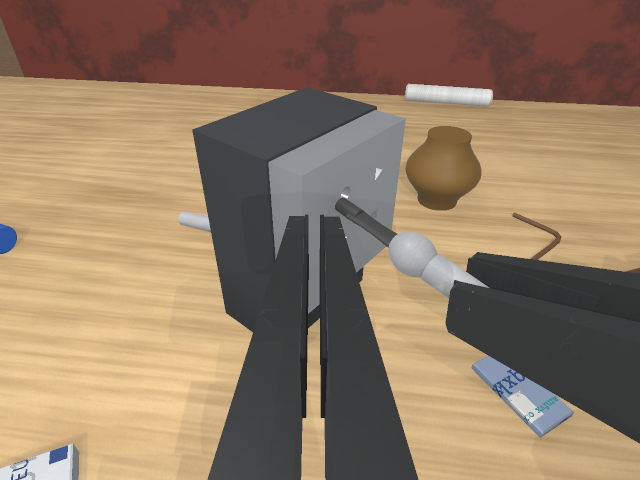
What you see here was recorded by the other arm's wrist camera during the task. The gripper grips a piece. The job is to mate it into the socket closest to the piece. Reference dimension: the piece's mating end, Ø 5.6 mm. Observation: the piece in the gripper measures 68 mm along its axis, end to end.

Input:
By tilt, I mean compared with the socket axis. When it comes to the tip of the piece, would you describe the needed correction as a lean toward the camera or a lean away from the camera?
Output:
Toward

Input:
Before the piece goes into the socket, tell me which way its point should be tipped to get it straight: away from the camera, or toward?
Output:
Toward

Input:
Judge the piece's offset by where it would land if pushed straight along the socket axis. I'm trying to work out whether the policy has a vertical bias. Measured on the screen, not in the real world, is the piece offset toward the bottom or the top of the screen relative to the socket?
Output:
Bottom

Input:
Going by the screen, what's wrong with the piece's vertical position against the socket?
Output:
It's low

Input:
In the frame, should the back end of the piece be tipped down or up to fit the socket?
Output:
up

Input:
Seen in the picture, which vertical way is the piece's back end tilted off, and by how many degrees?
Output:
Down, 9°

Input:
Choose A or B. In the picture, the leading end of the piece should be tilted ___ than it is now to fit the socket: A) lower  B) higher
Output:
A

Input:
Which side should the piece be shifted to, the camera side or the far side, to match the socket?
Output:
The far side, 5.5 mm.

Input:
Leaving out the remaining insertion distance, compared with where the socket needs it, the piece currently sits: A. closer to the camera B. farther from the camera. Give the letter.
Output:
A

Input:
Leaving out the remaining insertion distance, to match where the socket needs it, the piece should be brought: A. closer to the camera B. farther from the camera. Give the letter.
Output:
B
